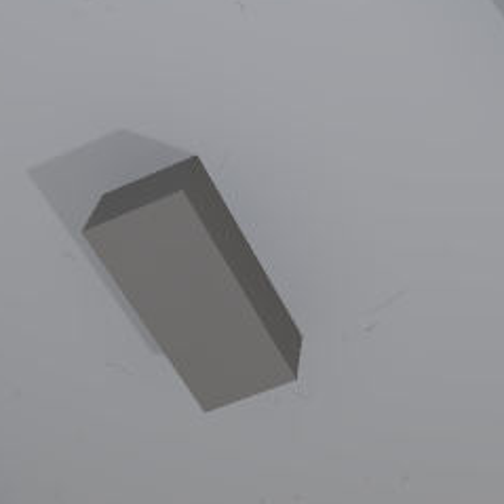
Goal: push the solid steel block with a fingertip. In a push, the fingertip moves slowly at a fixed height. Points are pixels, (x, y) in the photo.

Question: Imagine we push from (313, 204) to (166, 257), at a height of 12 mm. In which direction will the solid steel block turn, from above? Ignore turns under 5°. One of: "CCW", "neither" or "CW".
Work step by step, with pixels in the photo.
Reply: In the photo, it goes mostly left.
The center of mass is at (201, 288).
The push's line passes above the center of mass.
Pushing left, above the center of mass, turns it counterclockwise.
Answer: CCW
